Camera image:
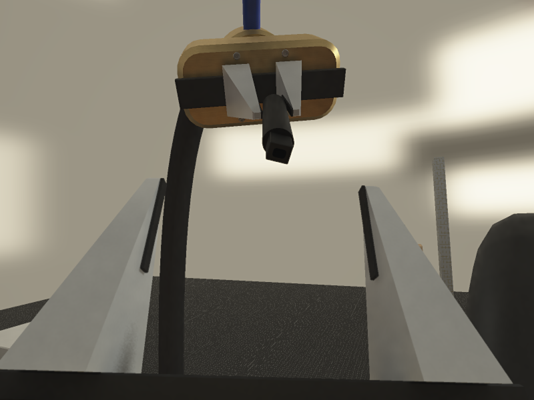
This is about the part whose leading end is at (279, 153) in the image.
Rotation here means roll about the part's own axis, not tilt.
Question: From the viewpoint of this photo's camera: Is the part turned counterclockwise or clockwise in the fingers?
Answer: Clockwise
